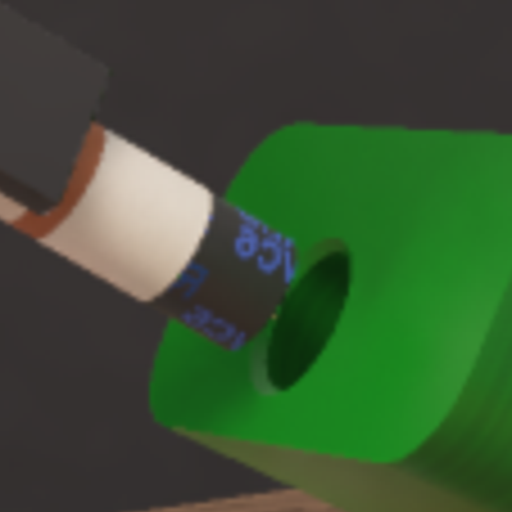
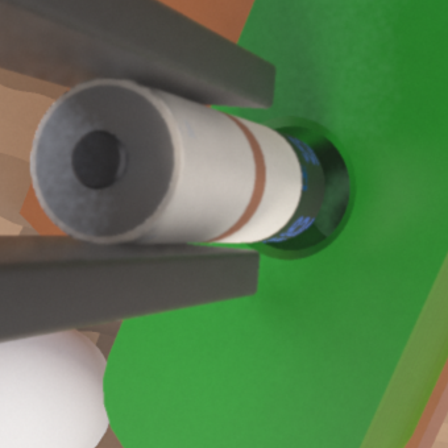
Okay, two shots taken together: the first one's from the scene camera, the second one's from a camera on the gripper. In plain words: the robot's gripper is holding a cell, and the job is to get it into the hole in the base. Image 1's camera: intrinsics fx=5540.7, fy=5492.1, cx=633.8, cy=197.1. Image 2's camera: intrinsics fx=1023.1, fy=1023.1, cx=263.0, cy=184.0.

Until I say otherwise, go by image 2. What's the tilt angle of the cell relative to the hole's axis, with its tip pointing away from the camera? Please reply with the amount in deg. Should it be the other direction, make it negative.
+5.3
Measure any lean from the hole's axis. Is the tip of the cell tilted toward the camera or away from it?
away
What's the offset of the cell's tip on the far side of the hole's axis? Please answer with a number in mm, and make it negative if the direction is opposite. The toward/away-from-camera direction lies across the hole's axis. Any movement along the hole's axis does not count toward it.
0.0
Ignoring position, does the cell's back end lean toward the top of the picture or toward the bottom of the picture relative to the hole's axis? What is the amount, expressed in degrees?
up, 1.2°
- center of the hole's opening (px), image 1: (300, 316)
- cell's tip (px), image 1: (261, 296)
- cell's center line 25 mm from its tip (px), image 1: (77, 188)
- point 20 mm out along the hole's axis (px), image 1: (152, 243)
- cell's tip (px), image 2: (272, 186)
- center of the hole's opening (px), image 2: (287, 187)
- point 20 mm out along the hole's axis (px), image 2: (225, 183)
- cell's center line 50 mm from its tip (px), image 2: (103, 160)
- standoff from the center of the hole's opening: 5.4 mm
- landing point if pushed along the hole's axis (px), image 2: (287, 188)
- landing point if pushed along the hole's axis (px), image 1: (301, 316)
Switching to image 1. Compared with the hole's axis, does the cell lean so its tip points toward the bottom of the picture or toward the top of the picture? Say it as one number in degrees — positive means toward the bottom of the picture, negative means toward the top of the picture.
+4.1
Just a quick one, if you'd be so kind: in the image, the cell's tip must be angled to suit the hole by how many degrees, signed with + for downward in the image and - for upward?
-4.1°
